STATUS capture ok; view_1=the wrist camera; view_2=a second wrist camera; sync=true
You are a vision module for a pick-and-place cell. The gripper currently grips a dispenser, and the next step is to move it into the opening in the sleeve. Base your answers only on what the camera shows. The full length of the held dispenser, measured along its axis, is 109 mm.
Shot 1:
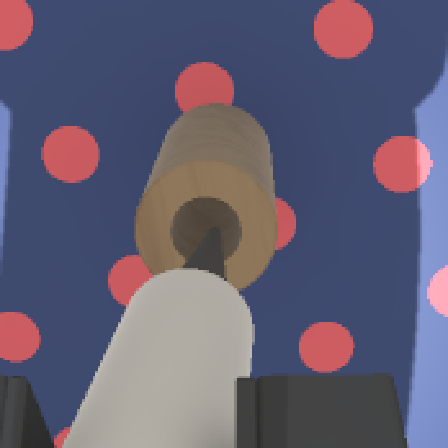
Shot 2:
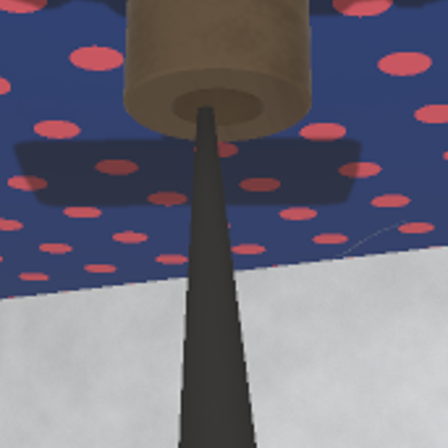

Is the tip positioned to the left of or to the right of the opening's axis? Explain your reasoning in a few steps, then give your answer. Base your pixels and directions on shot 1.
Tip at (215, 232), opening at (206, 231)
Gap along the axis ≈ 0.2 mm
Pushed straight in, it lands at (215, 232)
Its miss has a component of 9.3 px to the right
Scale that way ≈ 6.58 px/mm
Offset = 9.3 / 6.58 = 1.4 mm
Answer: Right
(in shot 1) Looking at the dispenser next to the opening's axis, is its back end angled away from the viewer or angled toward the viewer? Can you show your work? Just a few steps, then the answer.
If it were straight, the dispenser would be seen about 17° from end-on
It's seen about 15° from end-on
Its back end leans 17 - 15 = 2° toward the viewer, so its tip points away from the viewer
Answer: Toward
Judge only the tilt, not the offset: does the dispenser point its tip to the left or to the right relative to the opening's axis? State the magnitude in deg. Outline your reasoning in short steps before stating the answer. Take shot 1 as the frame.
Tip at (215, 232)
50 mm back along its center line: (183, 346)
If it were straight, that would be at (201, 366)
The difference has a component of 19.4 px to the left
At about 9.39 px/mm, that's 19.4 / 9.39 = 2.1 mm
Its back end leans asin(2.1 / 50) = 2° that way, so its tip points to the right
Answer: 2° right
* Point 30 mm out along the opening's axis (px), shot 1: (196, 300)
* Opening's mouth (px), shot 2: (217, 107)
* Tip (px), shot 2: (205, 109)
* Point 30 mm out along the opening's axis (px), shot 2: (217, 363)
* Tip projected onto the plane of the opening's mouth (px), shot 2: (205, 107)
